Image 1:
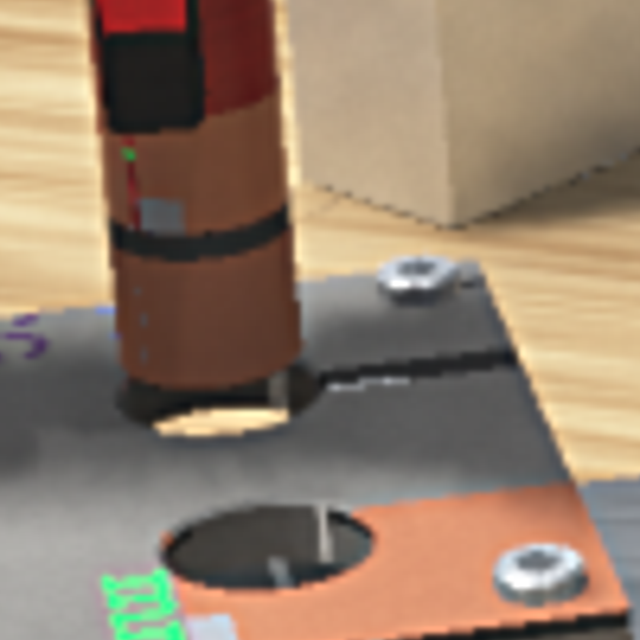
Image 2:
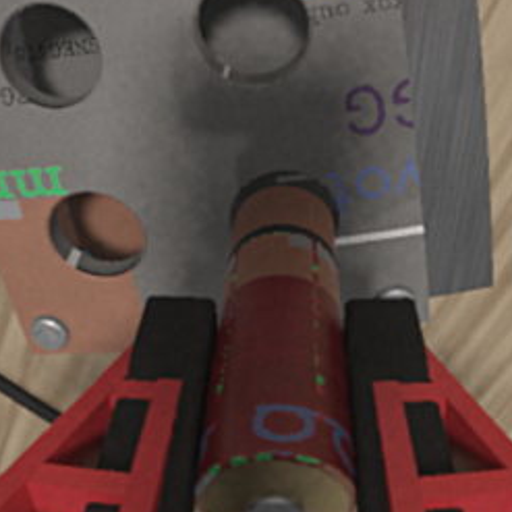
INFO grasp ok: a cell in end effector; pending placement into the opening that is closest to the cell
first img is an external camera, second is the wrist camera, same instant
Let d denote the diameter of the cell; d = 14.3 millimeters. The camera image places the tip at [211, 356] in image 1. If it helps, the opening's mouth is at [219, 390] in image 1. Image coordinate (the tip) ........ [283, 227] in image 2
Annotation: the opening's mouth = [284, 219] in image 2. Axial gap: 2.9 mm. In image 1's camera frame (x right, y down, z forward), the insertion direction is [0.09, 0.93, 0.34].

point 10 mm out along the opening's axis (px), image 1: [208, 271]
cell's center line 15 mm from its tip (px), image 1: [195, 176]
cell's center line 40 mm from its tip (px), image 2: [277, 428]
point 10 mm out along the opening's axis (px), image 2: [283, 256]
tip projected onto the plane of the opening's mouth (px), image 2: [284, 217]
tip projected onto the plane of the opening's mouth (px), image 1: [214, 390]

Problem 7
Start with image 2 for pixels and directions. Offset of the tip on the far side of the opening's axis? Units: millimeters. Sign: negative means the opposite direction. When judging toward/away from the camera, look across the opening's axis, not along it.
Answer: -0.4

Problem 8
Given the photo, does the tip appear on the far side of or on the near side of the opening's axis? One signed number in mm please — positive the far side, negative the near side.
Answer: -0.4
